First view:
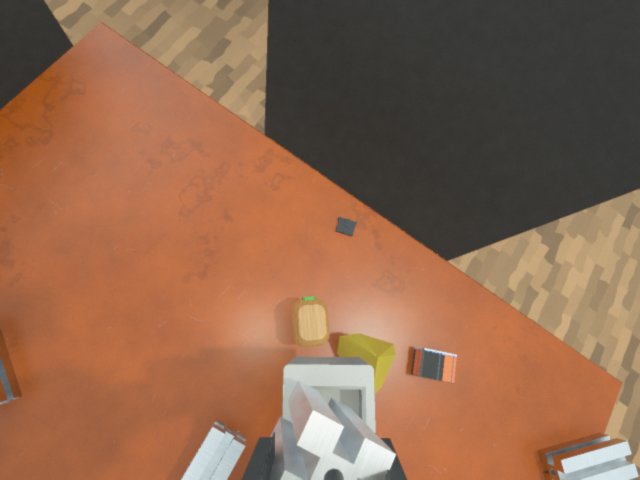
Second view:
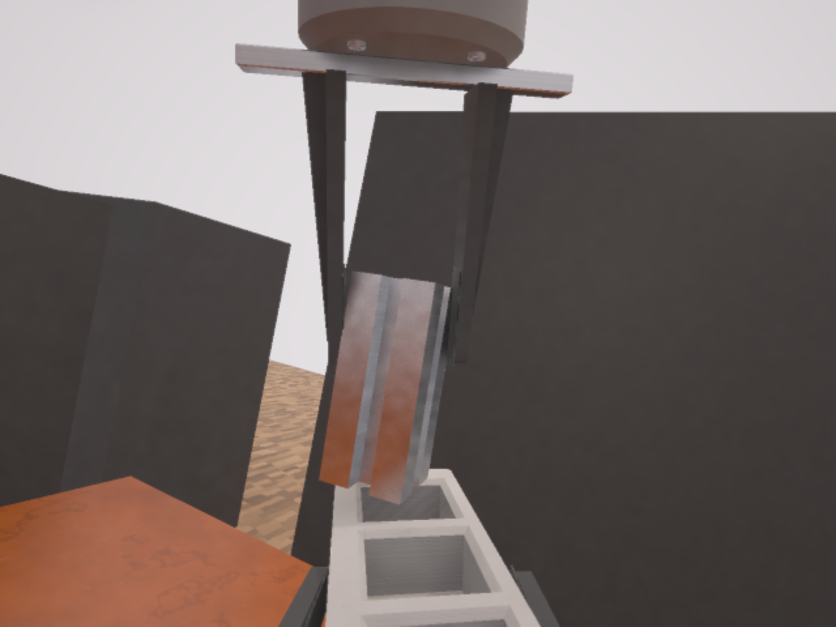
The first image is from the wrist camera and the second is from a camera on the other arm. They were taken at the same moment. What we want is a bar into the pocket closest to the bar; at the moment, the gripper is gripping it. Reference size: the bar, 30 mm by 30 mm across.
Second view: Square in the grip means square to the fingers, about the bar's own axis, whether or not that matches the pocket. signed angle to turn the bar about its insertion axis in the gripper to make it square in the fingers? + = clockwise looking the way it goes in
-27°
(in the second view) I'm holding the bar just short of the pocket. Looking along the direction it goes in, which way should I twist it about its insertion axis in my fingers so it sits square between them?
Counterclockwise
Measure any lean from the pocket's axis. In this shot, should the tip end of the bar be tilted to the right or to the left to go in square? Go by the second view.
It should be tilted to the right.
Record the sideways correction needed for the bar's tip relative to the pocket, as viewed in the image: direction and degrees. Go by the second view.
Right, 8°
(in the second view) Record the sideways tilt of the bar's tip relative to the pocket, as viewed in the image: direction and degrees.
Left, 8°
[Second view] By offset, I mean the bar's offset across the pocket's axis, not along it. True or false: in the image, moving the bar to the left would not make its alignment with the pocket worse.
False
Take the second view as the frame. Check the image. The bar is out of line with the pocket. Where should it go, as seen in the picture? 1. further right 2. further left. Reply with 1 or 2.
1
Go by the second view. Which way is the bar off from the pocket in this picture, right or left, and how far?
Left, 10.7 mm
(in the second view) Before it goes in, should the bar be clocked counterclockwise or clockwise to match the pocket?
counterclockwise
